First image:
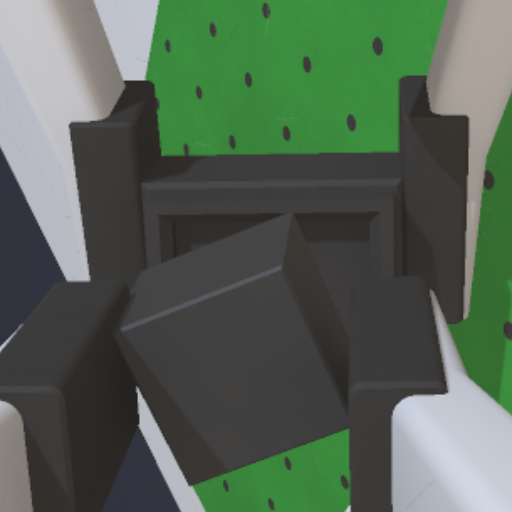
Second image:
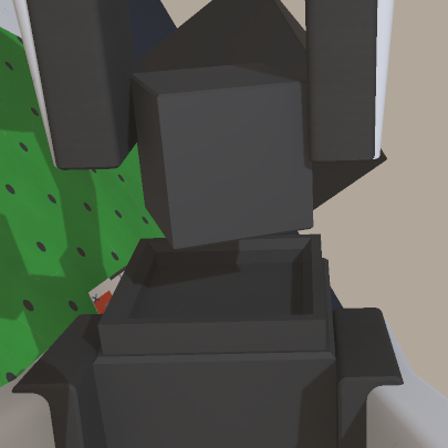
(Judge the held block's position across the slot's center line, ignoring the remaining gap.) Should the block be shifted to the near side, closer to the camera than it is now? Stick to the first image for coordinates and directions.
No
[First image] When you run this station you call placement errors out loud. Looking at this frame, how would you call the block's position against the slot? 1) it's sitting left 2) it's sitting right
1
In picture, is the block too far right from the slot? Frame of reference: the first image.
No
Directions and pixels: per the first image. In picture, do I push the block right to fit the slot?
Yes
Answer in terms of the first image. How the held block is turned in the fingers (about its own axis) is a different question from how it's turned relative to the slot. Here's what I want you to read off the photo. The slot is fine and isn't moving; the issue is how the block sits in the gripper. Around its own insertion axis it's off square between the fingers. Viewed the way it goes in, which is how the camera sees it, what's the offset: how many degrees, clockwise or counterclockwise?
21 degrees counterclockwise
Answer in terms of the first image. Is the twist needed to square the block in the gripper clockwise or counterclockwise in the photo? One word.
clockwise
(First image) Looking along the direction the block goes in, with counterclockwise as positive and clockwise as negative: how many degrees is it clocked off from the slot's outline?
21°
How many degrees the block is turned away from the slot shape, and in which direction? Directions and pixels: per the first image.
21° counterclockwise
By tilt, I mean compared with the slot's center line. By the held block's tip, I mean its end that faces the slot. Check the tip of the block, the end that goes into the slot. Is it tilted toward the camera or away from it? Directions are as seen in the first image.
Toward the camera
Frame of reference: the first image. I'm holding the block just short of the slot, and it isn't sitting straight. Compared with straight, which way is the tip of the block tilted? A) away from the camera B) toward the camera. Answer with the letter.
B
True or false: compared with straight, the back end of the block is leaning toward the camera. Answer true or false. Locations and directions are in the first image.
false
